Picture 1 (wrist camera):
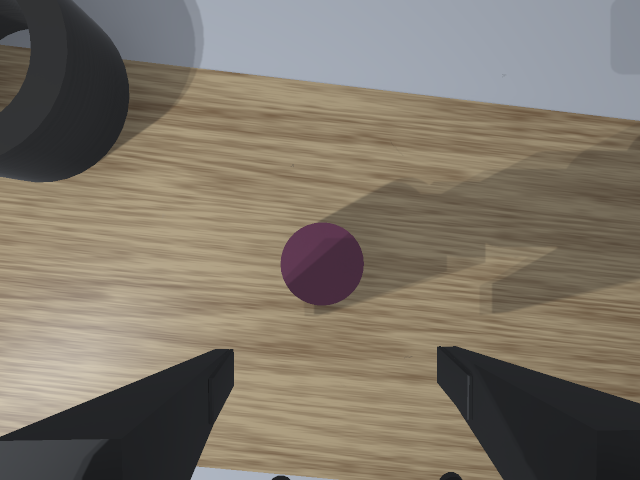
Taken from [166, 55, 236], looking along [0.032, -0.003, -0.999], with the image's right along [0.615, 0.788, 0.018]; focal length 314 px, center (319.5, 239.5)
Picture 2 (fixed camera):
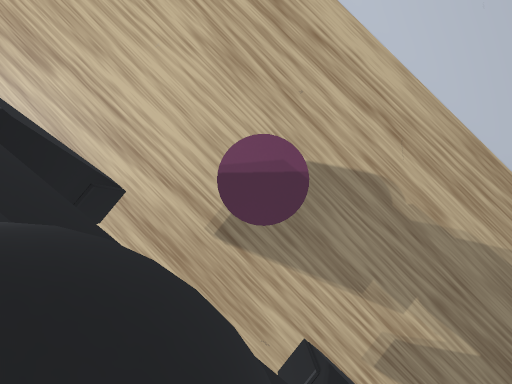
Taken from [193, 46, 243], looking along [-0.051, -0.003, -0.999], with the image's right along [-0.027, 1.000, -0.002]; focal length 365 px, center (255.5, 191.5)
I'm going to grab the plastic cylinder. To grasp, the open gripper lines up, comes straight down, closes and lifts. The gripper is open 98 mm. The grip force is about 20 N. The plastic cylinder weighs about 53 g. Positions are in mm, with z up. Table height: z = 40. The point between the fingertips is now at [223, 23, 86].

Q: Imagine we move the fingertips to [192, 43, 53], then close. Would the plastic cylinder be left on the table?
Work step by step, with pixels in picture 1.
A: Open fingertips: [241, 281] and [409, 279]
Their height above the table: 13 mm
Way in: clear.
The fingers overlap it by 37 mm from their tips.
Width at the pads: 36 mm
Once gripped, the pads press on it about 15° from head-on.
Weight: about 53 g
Center of mass: [321, 259], 13 mm horizontally from the middle of where it's gripped
The pads can hold that.
Answer: No.

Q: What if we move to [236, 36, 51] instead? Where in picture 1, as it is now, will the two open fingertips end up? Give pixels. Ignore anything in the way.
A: [279, 345] and [443, 343]

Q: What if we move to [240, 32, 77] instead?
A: [273, 373] and [463, 371]

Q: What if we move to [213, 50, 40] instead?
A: [276, 297] and [432, 295]

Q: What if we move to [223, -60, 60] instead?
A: [129, 438] and [303, 435]

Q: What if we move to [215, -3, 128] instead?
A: [128, 447] and [410, 442]

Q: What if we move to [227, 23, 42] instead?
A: [256, 341] and [413, 339]

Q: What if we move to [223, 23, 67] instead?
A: [243, 351] and [423, 349]

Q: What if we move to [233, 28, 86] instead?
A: [254, 376] and [456, 373]
